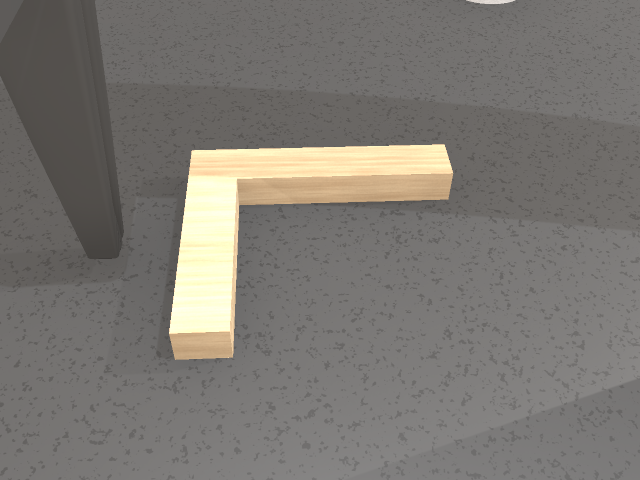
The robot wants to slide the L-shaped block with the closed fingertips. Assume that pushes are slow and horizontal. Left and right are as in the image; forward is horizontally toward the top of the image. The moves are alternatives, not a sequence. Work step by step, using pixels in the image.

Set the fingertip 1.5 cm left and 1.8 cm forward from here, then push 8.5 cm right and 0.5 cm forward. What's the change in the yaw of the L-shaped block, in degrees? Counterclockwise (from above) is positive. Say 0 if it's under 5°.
Center of mass: (277, 208)
Path: (80, 214) to (293, 208)
The line of the push goes through the center of mass.
That leaves almost no lever to turn it.
Answer: 0

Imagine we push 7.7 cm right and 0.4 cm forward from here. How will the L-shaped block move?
Center of mass: (277, 208)
Path: (107, 247) to (307, 241)
Looking along the push, its line passes 1.9 cm right of the center of mass.
Pushing on the right turns it counterclockwise.
Answer: It slides, and turns counterclockwise by about 20° (seen from above).

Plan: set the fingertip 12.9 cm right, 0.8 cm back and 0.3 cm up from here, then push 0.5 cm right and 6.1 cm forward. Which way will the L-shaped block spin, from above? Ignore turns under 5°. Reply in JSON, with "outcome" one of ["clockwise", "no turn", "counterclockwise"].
Center of mass: (277, 208)
Path: (447, 258) to (440, 157)
Looking along the push, its line passes 6.7 cm right of the center of mass.
Pushing on the right turns it counterclockwise.
Answer: {"outcome": "counterclockwise"}

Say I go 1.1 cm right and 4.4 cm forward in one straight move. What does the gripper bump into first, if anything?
Path of the gripper's tip: (107, 247) to (155, 174)
Height above the table: 0.6 cm to 0.6 cm
Nothing is in the way.
Answer: Nothing

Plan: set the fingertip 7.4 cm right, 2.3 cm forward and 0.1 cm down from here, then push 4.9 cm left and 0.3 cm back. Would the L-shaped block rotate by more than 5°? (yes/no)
Center of mass: (277, 208)
Path: (301, 209) to (181, 213)
The line of the push goes through the center of mass.
That leaves almost no lever to turn it.
Answer: no

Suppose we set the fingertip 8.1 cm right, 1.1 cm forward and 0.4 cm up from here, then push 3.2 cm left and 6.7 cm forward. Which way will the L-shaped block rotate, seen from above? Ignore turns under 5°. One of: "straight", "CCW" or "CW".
Center of mass: (277, 208)
Path: (317, 221) to (248, 122)
Looking along the push, its line passes 1.0 cm right of the center of mass.
Pushing on the right turns it counterclockwise.
Answer: CCW
